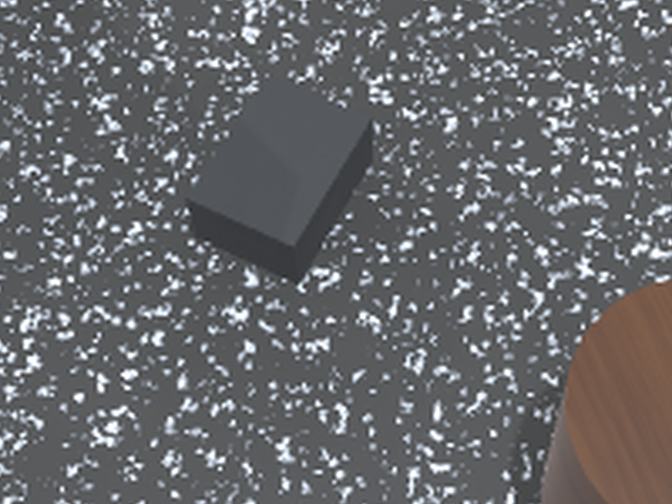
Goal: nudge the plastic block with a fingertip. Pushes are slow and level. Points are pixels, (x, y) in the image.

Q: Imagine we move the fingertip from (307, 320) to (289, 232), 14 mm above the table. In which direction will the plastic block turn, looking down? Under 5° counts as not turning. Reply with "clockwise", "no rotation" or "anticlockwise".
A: no rotation
